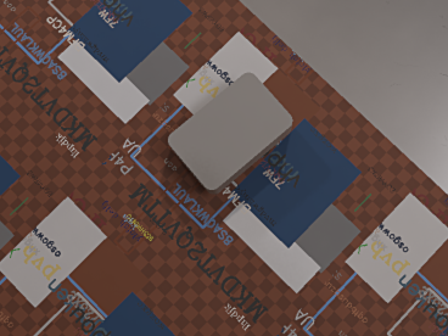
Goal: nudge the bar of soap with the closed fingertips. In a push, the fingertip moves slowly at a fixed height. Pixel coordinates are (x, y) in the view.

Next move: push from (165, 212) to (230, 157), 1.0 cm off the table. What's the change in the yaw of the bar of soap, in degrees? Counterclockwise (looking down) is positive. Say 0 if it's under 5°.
19
